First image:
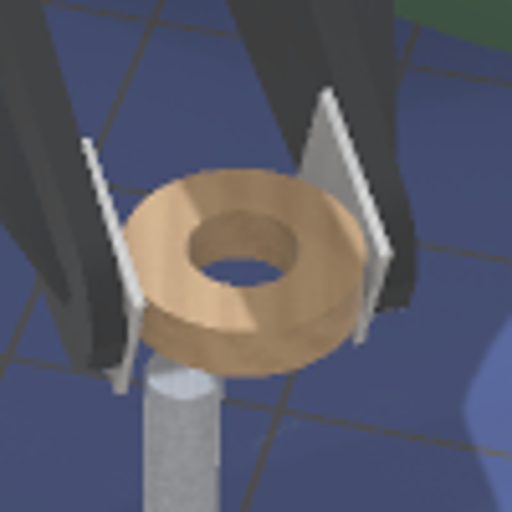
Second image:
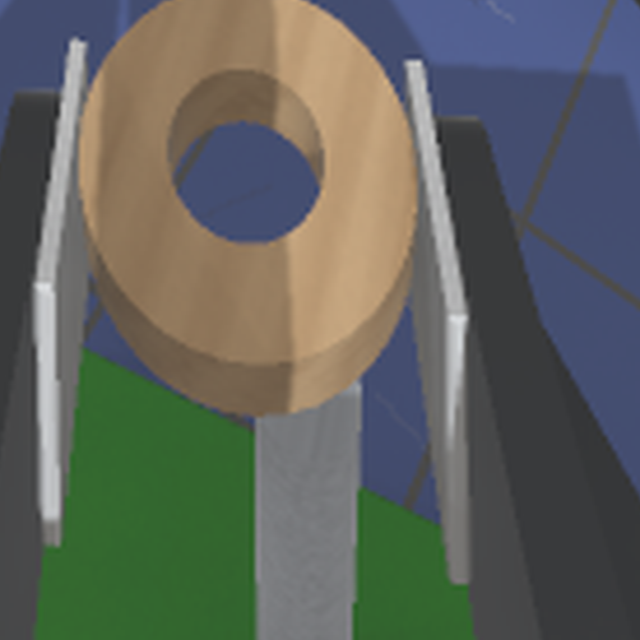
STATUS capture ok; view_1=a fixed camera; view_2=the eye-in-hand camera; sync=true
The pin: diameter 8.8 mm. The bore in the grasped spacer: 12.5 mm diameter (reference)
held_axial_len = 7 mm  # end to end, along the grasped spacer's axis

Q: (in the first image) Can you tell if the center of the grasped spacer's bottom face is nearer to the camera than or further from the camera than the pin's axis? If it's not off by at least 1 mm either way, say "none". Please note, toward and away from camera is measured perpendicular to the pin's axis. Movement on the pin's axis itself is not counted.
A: Nearer
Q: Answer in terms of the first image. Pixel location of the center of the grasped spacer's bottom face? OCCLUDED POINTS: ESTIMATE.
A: (241, 295)
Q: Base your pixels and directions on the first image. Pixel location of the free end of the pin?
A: (183, 372)
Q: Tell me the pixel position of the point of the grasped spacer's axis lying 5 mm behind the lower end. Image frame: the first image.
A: (242, 261)
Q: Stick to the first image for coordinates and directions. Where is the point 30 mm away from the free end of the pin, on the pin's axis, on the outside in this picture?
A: (189, 170)
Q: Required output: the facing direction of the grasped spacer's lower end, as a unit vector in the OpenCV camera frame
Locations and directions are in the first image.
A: [0.01, 0.70, 0.71]
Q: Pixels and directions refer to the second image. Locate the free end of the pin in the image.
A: (307, 387)
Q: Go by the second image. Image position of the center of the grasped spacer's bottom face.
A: (246, 205)
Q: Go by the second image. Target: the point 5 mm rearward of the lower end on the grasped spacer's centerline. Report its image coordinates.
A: (245, 167)
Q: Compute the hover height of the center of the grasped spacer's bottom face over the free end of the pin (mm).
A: 14.7 mm
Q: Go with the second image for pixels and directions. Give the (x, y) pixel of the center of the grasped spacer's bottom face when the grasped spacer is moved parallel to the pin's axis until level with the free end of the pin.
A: (248, 309)
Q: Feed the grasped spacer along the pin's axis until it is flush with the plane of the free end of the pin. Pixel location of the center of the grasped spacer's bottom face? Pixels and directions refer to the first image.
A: (236, 392)
